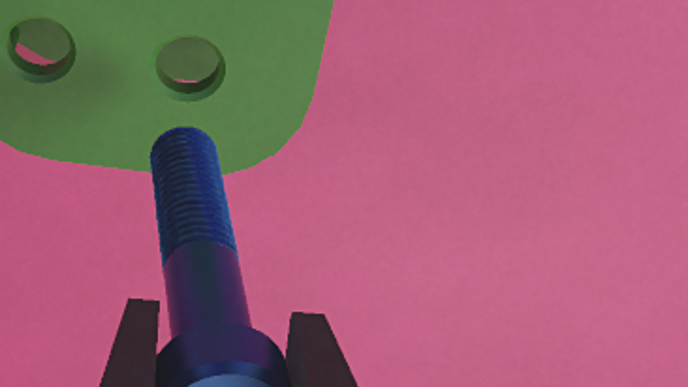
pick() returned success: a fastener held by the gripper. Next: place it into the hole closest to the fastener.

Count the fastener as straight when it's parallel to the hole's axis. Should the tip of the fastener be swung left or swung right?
It should be swung right.
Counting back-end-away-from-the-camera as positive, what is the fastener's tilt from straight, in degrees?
-1.6 degrees
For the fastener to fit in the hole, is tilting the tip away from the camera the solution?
No
